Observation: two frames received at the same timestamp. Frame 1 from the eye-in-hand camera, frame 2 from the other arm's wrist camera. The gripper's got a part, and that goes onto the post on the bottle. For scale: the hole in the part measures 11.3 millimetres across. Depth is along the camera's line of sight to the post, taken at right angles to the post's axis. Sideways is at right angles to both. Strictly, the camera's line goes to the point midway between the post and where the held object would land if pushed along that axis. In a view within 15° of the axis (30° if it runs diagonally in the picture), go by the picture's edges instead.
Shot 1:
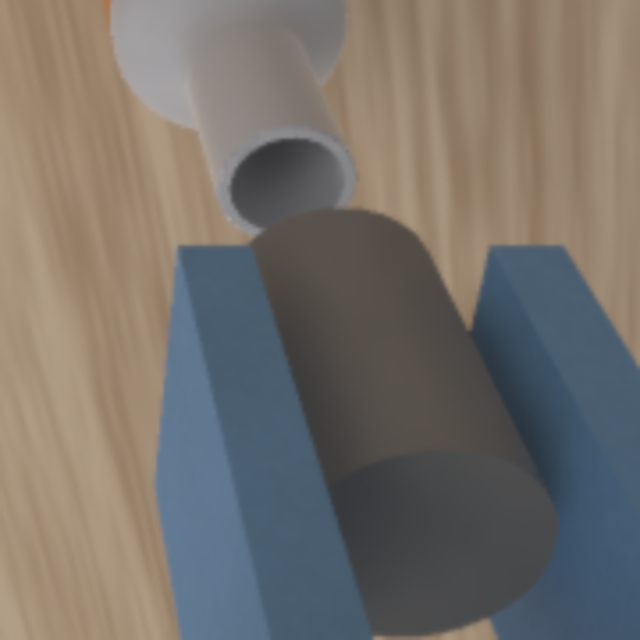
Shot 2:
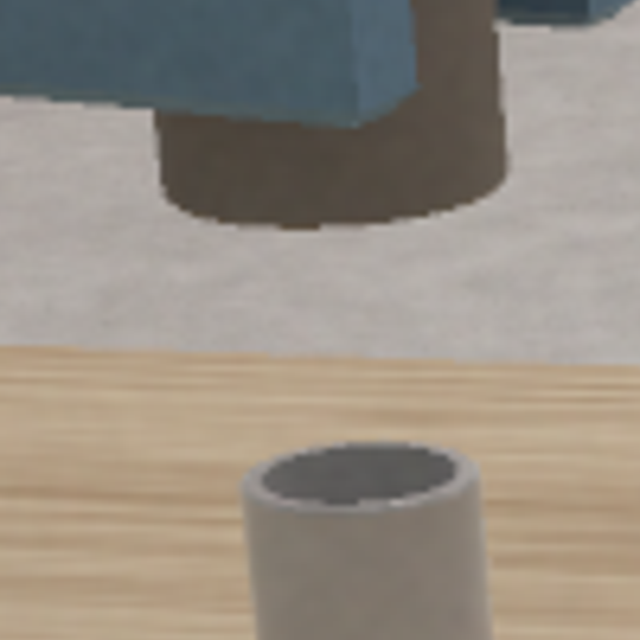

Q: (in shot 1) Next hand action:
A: It's lined up and straight, so push it straight on.
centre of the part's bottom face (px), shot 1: (325, 292)
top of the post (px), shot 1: (287, 185)
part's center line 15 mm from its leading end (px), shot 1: (389, 460)
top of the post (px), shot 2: (359, 474)
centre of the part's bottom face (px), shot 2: (336, 186)
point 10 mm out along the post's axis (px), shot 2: (338, 246)
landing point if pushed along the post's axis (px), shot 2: (363, 473)
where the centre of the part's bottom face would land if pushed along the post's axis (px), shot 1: (286, 184)
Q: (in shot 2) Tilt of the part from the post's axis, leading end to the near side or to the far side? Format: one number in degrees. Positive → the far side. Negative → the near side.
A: 0.2
